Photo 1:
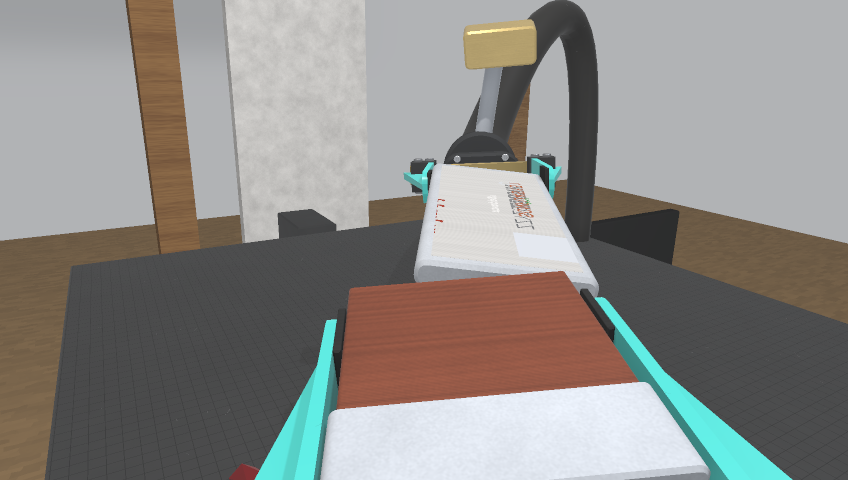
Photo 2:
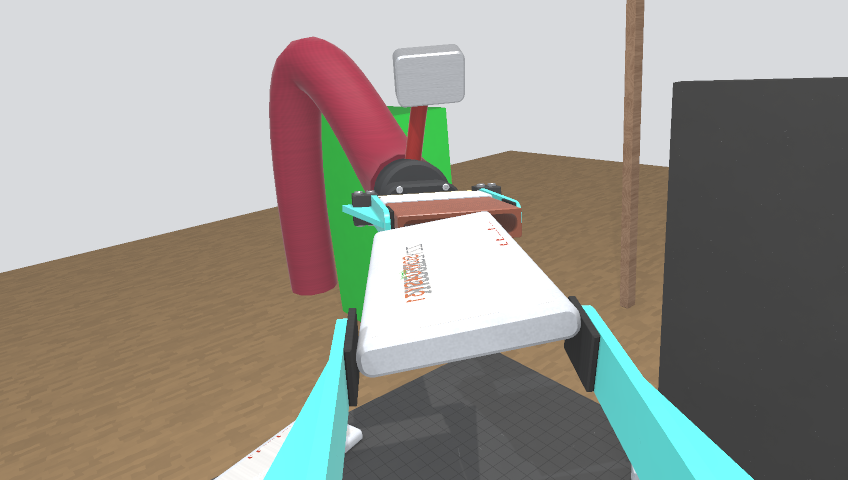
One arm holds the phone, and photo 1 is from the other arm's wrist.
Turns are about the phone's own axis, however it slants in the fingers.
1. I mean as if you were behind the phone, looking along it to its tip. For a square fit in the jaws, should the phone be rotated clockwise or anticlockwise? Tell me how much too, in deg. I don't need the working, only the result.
clockwise, 9 degrees

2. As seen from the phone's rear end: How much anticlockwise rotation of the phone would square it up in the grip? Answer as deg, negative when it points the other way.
-9

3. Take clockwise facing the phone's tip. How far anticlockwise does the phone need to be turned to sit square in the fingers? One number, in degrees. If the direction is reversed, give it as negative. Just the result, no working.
9

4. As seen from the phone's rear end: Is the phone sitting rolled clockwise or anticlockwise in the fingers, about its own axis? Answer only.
anticlockwise
